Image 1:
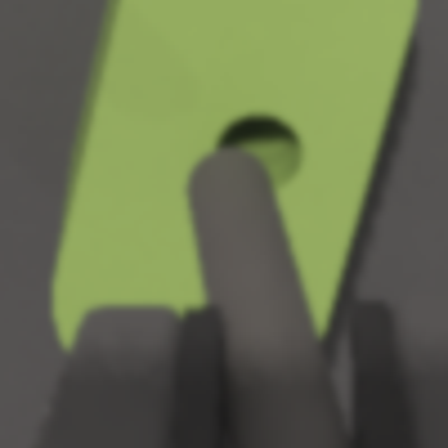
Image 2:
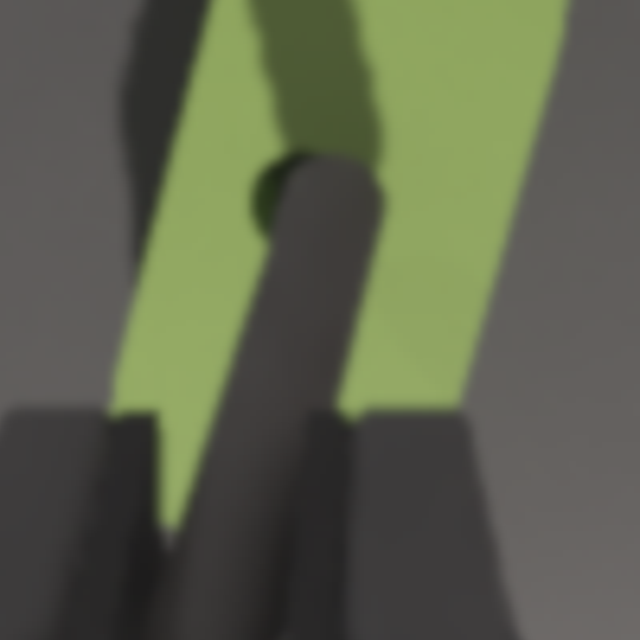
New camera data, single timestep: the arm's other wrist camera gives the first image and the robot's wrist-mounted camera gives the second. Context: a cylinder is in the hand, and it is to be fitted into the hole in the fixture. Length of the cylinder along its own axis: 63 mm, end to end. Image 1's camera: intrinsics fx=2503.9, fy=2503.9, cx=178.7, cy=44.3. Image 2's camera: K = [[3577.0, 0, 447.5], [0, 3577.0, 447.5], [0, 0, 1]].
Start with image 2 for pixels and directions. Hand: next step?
Tilt the cylinder's back end 4.2 degrees right and 11.3 degrees up in the image, pivoting on its tip. Move the cylinder 2.2 mm left and 0.8 mm down in the image. Then slide it straight in.
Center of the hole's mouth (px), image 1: (258,154)
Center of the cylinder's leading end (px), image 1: (229,187)
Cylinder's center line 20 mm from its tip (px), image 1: (248,268)
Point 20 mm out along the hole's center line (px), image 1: (260,285)
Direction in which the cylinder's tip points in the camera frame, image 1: [-0.04, -0.20, 0.98]
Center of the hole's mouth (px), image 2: (302,203)
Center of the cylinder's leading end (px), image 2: (335,201)
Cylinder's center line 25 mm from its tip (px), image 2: (288,367)
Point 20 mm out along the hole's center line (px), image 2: (287,263)
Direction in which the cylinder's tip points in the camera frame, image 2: [0.07, -0.42, 0.91]
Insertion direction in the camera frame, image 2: [0.00, -0.23, 0.97]
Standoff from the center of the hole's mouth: 3.8 mm
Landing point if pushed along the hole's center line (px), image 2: (337,191)
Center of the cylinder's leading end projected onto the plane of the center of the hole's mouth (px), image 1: (229,164)
